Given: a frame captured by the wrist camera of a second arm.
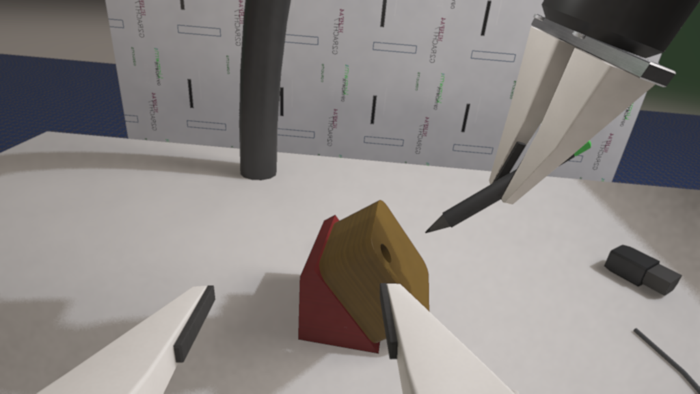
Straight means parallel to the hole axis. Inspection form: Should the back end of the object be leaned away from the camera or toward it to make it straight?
The back end should be leaned 6° toward the camera.

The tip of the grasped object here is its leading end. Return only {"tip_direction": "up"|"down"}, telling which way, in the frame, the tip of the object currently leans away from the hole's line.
{"tip_direction": "down"}

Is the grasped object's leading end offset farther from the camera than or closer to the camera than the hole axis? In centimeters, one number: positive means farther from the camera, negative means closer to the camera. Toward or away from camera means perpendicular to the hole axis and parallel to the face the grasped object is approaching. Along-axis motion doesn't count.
0.1
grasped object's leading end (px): x=425, y=232
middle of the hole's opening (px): x=385, y=253
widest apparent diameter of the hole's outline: 21 px
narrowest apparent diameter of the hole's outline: 7 px
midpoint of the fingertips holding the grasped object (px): x=499, y=193
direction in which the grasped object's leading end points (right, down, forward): [-0.82, 0.52, 0.24]
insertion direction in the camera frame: [-0.82, 0.44, 0.36]
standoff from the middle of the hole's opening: 2.6 cm
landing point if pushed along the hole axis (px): x=385, y=251
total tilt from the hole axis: 8 degrees
